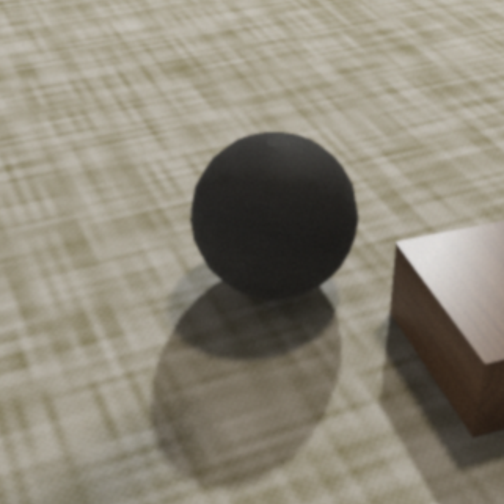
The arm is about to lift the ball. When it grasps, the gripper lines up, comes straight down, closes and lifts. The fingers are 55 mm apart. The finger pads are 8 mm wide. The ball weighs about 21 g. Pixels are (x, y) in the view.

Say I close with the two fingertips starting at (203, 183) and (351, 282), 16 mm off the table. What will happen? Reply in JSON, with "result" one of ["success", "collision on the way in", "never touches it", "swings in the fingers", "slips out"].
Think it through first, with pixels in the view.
Way in: clear.
The fingers overlap it by 24 mm from their tips.
Width at the pads: 40 mm
Once gripped, the pads press on it head-on.
Weight: about 21 g
Center of mass: (274, 215), 1 mm horizontally from the middle of where it's gripped
The pads can hold that.
Answer: {"result": "success"}
